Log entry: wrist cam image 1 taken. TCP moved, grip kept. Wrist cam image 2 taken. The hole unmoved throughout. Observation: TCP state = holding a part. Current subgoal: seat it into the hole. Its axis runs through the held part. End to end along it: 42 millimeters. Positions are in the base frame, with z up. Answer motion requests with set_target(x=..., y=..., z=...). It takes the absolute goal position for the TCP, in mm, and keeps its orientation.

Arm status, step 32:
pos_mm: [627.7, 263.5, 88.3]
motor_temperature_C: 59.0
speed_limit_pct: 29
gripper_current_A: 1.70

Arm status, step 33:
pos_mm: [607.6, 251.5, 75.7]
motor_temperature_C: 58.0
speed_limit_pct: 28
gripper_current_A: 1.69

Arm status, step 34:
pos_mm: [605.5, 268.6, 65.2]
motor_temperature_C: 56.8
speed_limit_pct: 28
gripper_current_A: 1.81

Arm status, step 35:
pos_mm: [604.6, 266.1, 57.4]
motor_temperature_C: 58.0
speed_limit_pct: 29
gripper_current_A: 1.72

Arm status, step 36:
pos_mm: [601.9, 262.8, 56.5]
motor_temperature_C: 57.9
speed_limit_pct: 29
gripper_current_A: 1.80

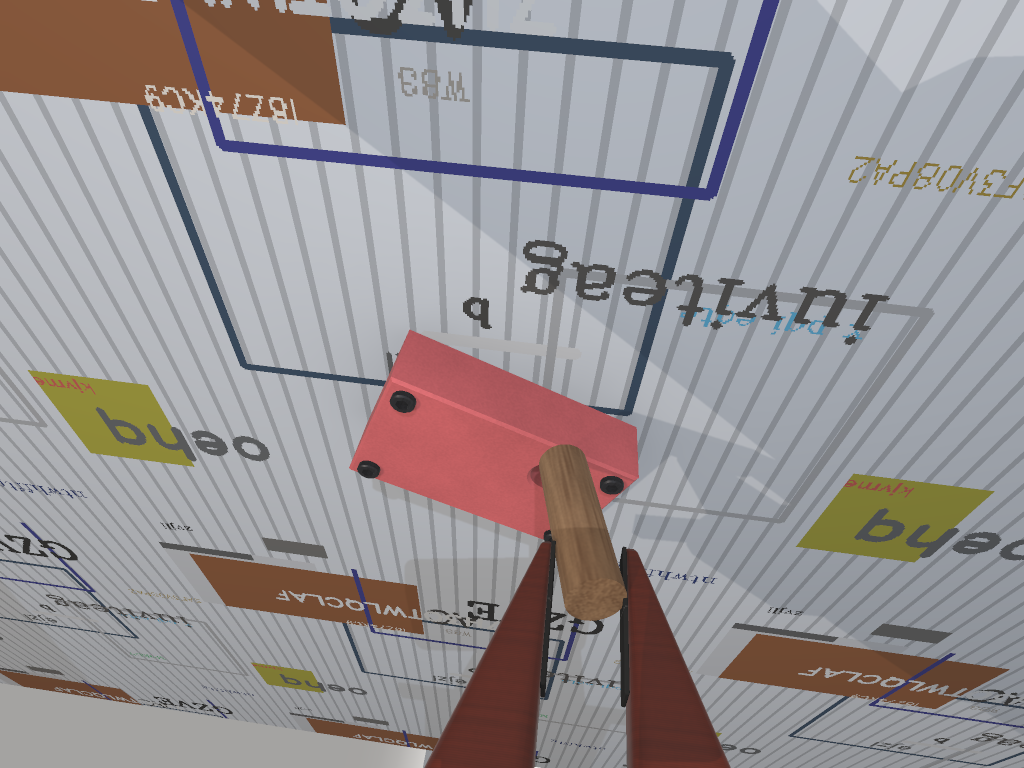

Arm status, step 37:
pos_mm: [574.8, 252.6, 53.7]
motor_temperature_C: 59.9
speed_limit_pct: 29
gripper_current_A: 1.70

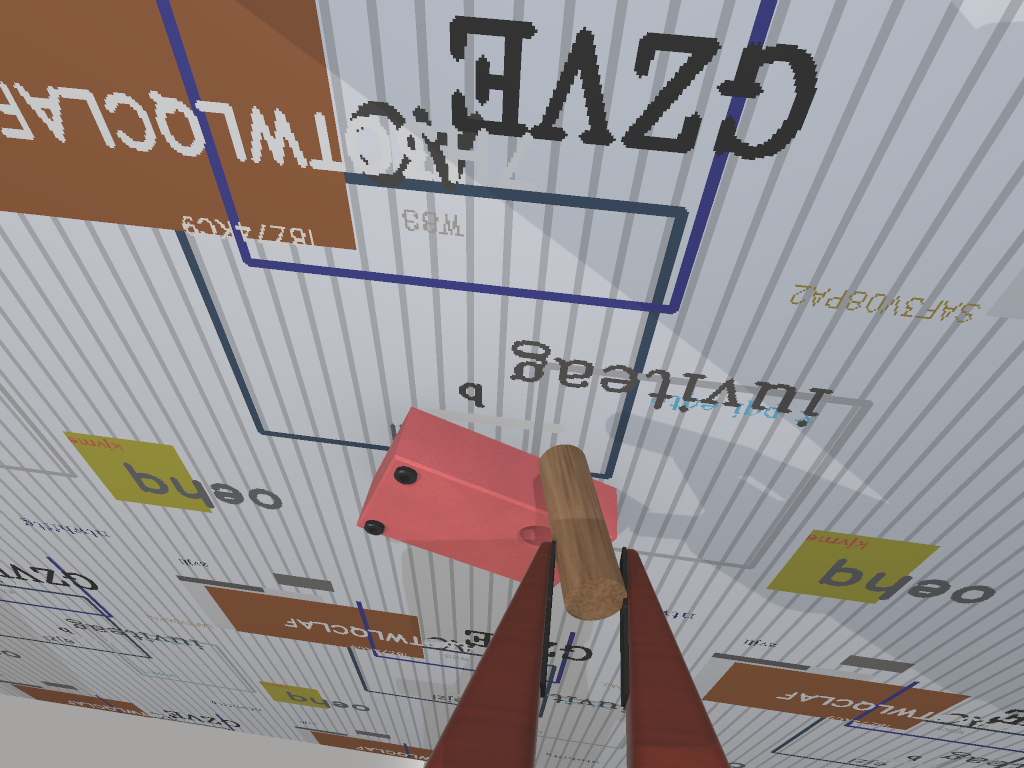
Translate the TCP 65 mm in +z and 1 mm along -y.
set_target(x=574.8, y=251.6, z=118.7)
